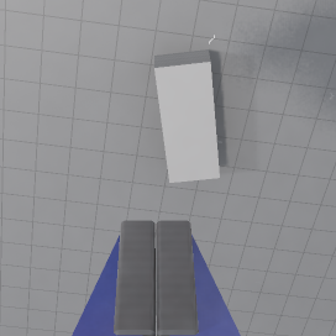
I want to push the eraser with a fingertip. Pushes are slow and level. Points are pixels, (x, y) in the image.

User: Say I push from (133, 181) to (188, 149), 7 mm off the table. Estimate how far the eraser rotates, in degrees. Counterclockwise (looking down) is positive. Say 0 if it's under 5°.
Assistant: 30

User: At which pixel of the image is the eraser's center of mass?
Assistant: (188, 118)

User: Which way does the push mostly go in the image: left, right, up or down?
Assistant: right
